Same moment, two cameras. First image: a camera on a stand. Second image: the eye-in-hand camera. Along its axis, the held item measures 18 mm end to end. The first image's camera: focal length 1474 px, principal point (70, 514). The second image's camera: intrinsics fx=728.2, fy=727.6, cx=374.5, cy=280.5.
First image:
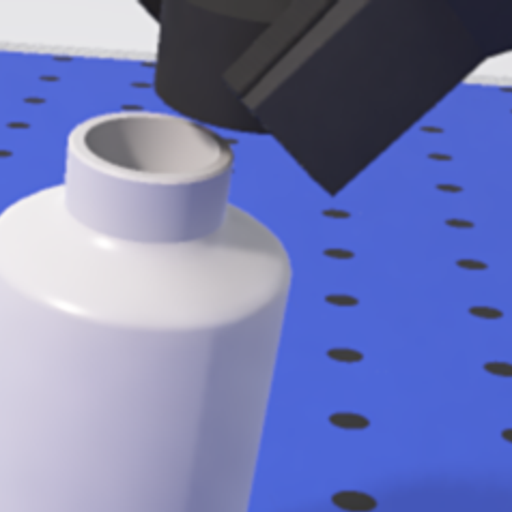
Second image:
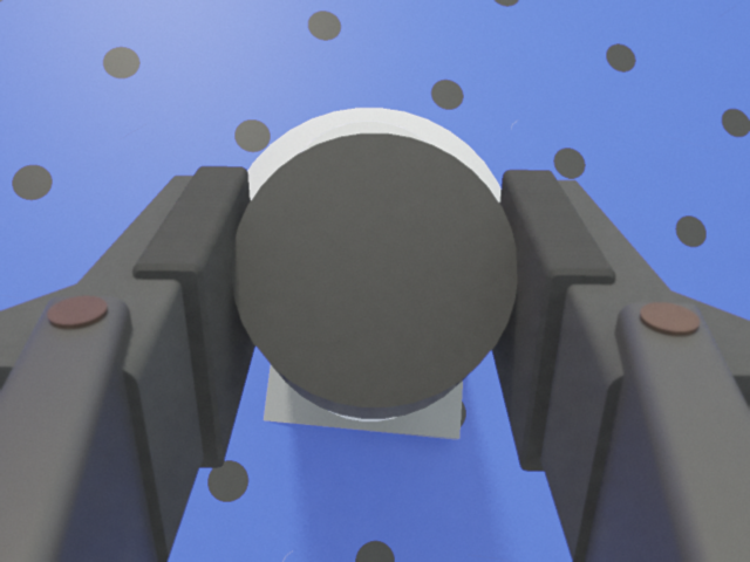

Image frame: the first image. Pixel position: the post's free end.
(151, 144)
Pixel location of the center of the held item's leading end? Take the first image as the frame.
(253, 95)
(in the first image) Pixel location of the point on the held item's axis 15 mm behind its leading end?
(267, 4)
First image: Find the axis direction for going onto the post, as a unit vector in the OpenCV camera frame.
[-0.08, 0.79, 0.61]
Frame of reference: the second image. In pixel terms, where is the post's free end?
(368, 198)
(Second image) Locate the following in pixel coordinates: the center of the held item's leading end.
(373, 298)
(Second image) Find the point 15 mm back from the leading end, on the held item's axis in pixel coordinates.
(374, 269)
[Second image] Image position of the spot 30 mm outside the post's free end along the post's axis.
(367, 102)
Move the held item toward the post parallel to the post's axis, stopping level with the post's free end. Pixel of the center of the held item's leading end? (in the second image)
(373, 309)
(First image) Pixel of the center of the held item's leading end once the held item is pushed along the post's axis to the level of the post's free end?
(247, 135)
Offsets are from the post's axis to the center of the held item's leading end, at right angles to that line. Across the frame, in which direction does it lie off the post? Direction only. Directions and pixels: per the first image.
right
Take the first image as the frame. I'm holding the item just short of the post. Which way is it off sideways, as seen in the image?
Right.
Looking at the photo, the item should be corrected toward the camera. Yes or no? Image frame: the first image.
Yes
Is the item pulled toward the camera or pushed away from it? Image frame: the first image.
pushed
